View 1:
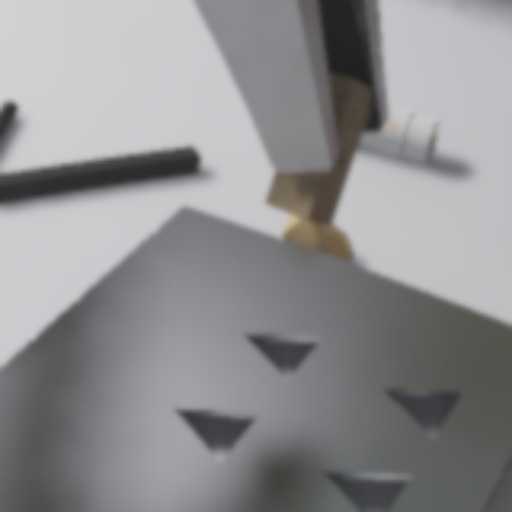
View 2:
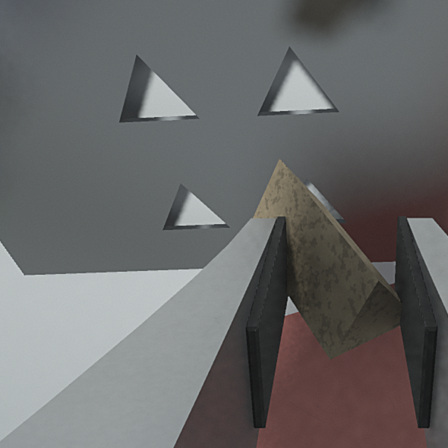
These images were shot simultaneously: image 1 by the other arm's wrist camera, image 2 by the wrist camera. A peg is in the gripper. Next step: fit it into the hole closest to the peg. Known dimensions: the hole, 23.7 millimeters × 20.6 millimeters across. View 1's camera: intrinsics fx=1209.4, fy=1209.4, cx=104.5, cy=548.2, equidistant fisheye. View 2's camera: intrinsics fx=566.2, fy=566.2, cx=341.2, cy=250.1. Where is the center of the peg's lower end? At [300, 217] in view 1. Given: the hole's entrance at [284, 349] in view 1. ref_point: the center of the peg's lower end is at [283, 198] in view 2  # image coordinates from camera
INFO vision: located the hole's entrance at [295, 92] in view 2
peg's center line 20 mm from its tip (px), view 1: [324, 145]
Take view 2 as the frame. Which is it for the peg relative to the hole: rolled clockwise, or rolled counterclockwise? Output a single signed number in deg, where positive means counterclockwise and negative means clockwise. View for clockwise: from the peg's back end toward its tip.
-3
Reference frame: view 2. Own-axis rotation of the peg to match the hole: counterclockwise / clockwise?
counterclockwise
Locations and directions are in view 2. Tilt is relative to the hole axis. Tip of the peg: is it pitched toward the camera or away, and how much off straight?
Away, 6°
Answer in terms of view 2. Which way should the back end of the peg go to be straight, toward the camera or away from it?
Away from the camera, by 6°.
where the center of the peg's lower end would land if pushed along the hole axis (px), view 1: [282, 349]
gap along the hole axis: 44.6 mm
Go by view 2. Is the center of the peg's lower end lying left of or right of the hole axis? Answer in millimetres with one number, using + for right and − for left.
-0.2
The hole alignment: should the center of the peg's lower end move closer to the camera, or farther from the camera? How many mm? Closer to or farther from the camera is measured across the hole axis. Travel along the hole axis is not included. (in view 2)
0.5 mm farther
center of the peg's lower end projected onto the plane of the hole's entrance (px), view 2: [294, 91]
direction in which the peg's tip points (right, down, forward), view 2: [-0.50, -0.63, 0.60]
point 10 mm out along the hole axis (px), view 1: [288, 321]
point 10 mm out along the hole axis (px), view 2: [293, 113]
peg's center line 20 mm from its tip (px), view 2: [326, 255]
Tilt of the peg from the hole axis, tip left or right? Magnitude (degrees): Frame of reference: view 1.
11 degrees left
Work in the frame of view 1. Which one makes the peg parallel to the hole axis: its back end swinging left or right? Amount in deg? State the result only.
11 degrees left
